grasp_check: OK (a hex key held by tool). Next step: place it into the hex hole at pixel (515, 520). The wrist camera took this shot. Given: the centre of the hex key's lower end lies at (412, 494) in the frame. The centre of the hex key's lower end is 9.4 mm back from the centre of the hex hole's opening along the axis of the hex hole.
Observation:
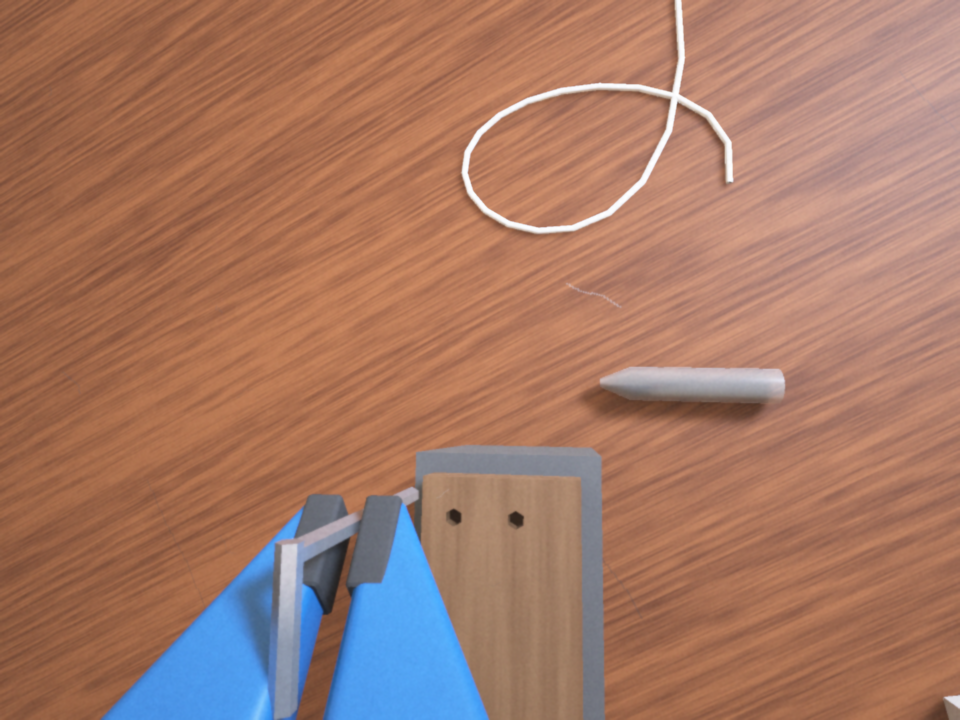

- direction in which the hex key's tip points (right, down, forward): [0.17, 0.10, 0.98]
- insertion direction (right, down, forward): [0.17, 0.13, 0.98]
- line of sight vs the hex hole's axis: 11.1°
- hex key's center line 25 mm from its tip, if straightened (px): (377, 508)
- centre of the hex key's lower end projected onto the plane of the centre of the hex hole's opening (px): (422, 490)
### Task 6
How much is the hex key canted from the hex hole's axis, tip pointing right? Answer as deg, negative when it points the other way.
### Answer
-0.1
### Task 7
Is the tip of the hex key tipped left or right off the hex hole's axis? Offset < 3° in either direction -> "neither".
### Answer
neither
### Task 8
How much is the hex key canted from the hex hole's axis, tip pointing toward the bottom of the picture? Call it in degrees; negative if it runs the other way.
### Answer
-1.6
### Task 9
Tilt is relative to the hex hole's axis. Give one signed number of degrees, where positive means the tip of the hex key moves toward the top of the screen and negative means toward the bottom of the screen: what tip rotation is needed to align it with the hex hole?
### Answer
-1.6
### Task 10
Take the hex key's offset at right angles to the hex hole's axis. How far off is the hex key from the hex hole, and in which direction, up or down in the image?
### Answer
7.3 mm up
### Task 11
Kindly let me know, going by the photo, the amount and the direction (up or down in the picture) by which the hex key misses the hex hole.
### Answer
Up, 7.3 mm
